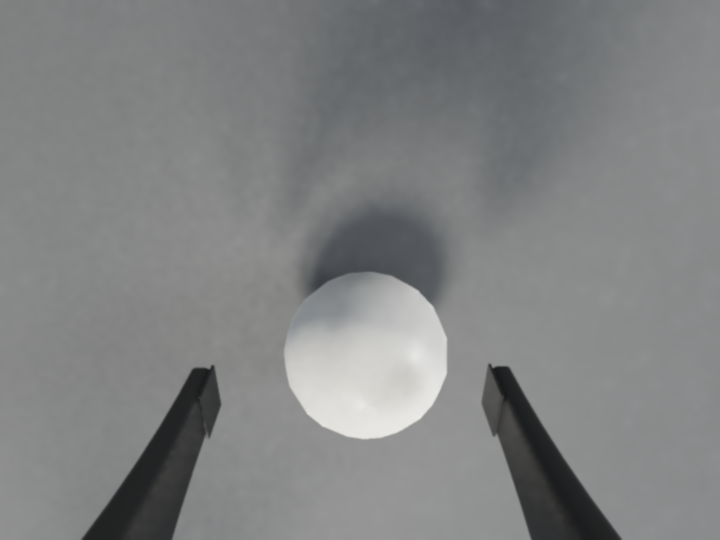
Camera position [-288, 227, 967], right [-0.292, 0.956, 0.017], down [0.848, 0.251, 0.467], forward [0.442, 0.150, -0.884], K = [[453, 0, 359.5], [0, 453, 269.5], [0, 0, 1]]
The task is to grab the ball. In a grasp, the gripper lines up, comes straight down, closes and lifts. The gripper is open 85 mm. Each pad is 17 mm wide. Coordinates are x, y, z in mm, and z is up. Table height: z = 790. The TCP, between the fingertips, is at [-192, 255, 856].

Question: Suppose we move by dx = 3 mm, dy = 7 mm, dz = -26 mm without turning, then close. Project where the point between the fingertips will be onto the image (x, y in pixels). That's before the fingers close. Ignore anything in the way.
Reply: [368, 346]

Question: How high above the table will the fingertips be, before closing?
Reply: 40 mm

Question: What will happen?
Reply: It's held firmly, and lifts cleanly.
